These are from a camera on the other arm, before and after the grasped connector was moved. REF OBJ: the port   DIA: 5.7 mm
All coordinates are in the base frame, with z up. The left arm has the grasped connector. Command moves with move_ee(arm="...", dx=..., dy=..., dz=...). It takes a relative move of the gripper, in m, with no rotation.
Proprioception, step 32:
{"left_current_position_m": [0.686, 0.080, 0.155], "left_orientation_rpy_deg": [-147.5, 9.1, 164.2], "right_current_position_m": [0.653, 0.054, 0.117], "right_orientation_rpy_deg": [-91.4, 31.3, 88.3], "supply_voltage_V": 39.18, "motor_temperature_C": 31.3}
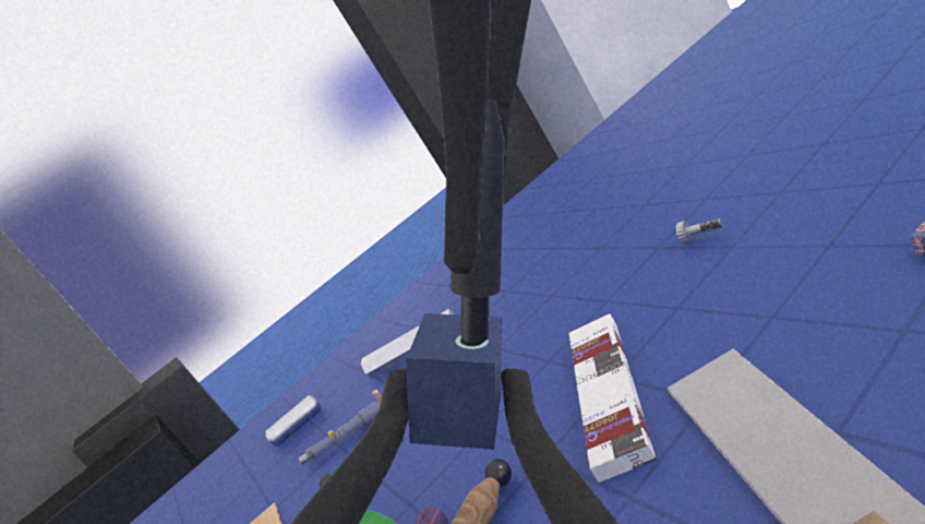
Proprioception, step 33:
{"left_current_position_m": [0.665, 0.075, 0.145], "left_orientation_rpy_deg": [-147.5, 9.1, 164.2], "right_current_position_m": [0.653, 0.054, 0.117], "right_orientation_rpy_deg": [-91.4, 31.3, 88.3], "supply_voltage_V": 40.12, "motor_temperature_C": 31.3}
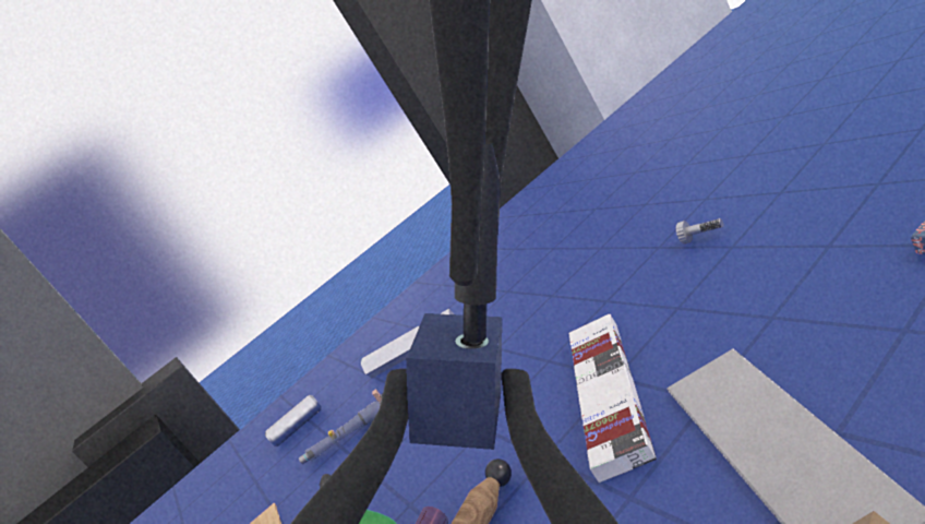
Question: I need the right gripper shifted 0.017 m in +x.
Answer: move_ee(arm="right", dx=0.017, dy=0.000, dz=0.000)
